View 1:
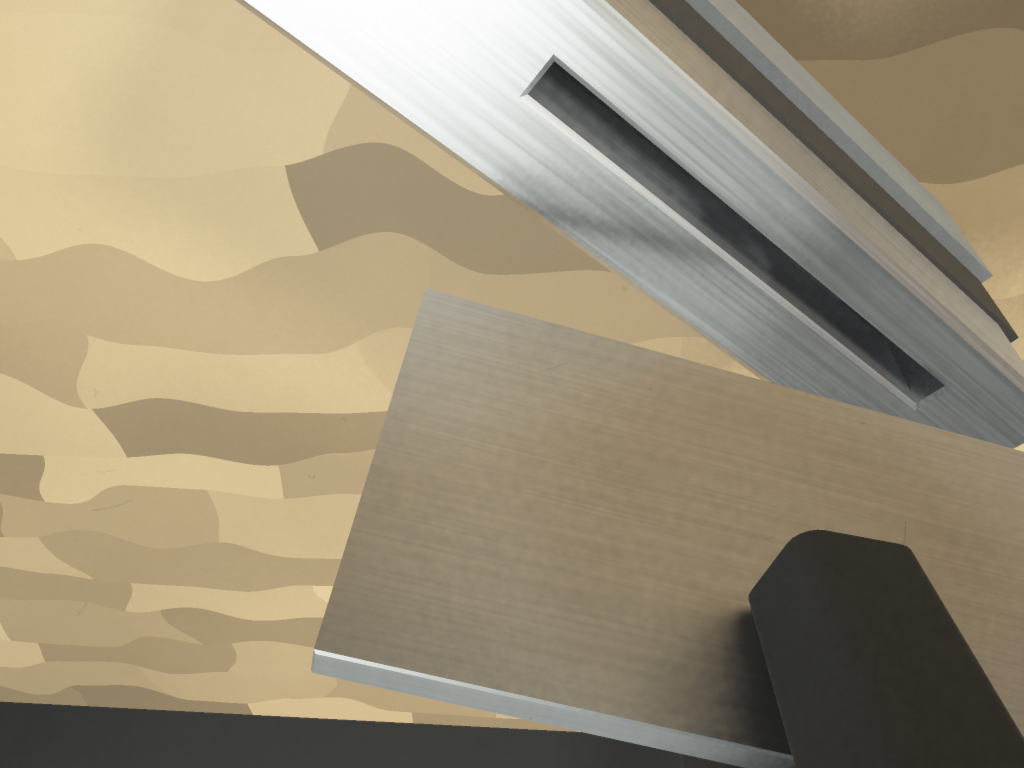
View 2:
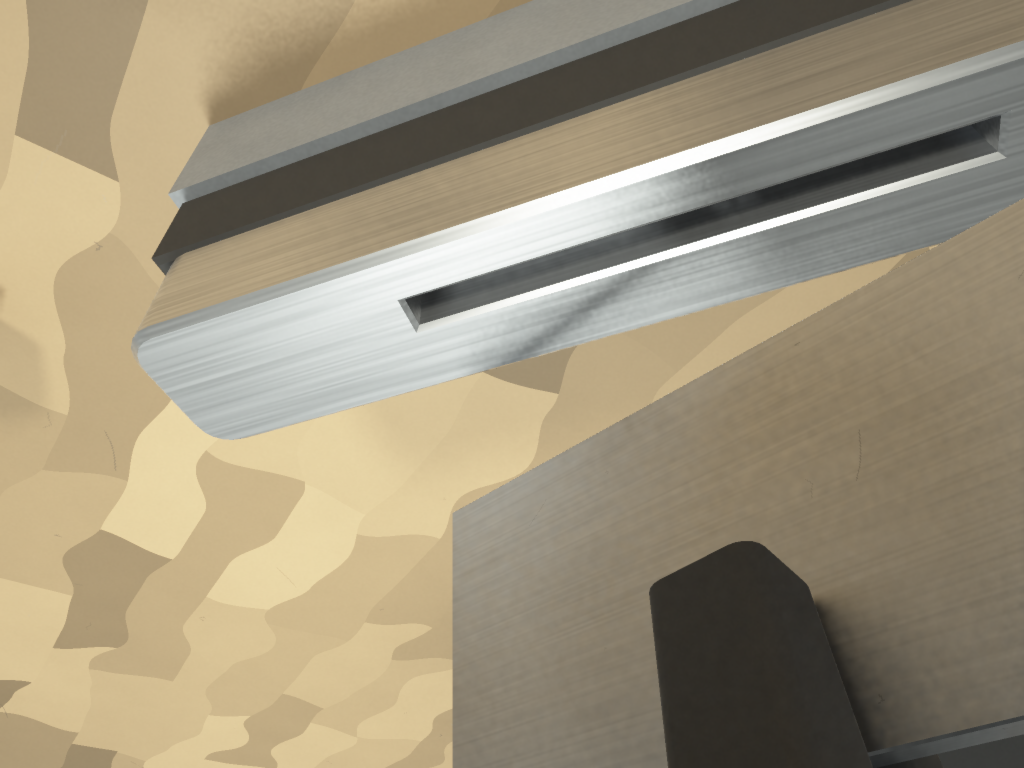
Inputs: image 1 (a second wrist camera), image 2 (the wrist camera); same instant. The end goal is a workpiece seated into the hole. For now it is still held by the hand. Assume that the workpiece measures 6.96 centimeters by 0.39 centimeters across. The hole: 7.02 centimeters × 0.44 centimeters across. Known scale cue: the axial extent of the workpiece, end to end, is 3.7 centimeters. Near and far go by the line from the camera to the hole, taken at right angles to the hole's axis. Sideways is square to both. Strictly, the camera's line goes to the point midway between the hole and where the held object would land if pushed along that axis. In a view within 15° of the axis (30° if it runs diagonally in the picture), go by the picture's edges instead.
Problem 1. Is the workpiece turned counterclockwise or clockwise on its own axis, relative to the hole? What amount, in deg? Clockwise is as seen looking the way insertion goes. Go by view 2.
Counterclockwise, 23 deg
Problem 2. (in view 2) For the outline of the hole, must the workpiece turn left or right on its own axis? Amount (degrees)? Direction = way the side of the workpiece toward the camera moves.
Right, 23 deg
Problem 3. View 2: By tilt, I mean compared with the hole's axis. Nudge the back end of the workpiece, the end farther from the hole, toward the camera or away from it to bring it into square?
Toward the camera
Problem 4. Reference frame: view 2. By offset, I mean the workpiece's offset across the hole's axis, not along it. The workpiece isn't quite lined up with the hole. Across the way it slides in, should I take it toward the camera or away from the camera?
toward
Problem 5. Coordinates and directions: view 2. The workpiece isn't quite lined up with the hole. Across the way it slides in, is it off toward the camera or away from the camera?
away
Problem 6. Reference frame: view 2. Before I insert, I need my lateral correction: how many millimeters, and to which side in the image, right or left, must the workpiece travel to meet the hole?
3 mm, right
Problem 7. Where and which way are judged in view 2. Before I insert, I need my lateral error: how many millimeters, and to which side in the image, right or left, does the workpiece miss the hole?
3 mm, left
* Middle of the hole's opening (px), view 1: (764, 261)
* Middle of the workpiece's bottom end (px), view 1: (750, 390)
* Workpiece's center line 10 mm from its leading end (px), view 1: (759, 467)
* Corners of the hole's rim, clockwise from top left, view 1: (554, 63), (946, 388), (917, 406), (527, 96)
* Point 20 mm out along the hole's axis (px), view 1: (801, 371)
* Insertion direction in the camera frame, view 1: [0.05, -0.68, 0.74]
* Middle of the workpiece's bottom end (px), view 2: (701, 388)
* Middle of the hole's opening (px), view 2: (682, 233)
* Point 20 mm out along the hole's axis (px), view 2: (718, 343)
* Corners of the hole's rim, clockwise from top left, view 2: (404, 302), (1004, 117), (1000, 154), (419, 328)
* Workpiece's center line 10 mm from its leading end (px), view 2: (723, 469)
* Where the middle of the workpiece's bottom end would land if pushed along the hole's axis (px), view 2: (667, 270)
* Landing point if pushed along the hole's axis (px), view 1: (720, 274)
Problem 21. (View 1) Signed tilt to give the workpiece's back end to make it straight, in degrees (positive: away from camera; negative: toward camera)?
-3°
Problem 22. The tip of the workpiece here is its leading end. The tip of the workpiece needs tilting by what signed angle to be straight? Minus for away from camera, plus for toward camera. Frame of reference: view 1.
-3°
